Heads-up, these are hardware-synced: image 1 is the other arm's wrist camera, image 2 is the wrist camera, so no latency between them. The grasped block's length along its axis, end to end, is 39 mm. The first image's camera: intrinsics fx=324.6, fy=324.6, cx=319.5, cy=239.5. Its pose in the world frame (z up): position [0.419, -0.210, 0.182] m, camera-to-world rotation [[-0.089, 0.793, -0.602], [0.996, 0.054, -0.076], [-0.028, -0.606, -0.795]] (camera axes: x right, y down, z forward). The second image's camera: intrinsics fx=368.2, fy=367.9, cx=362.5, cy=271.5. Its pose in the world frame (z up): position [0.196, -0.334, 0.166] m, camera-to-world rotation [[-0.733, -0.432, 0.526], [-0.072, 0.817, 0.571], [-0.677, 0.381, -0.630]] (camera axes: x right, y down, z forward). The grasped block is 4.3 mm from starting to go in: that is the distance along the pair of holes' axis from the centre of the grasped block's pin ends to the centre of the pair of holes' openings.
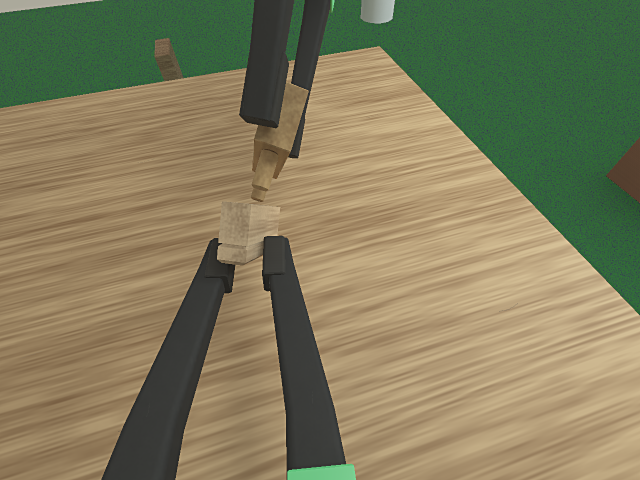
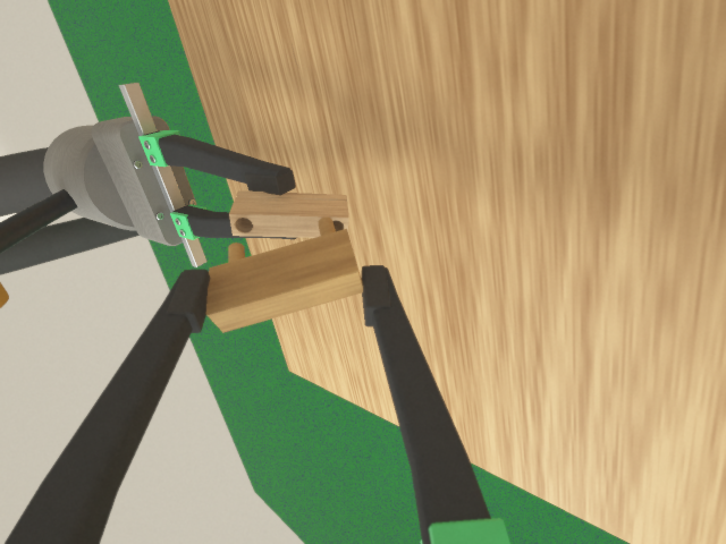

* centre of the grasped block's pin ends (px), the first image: (258, 195)
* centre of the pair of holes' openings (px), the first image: (256, 204)
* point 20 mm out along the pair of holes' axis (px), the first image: (260, 160)
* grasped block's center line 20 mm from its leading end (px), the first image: (270, 153)
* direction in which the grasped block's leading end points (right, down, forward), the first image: [-0.28, 0.96, -0.05]
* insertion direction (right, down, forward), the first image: [-0.11, 0.99, 0.09]
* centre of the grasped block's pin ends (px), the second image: (281, 234)
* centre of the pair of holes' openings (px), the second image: (290, 226)
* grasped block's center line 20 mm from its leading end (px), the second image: (284, 266)
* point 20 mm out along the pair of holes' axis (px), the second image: (287, 252)
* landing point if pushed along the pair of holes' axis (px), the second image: (281, 229)
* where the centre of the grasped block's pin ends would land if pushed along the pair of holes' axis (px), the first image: (257, 204)

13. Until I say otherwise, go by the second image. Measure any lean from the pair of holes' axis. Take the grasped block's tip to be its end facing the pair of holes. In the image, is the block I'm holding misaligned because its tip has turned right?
No

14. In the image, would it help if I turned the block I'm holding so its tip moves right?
Yes

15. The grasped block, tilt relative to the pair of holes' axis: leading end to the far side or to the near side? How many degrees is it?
7° to the near side

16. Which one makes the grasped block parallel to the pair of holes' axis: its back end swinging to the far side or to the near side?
near side

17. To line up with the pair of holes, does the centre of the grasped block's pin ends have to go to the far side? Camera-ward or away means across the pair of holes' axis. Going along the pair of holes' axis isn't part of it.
no

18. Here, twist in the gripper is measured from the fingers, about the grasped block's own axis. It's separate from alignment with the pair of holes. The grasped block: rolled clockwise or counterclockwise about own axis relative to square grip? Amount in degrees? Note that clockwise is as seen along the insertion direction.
13° counterclockwise

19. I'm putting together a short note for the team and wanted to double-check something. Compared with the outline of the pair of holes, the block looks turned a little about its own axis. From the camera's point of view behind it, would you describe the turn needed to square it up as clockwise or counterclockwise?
Clockwise
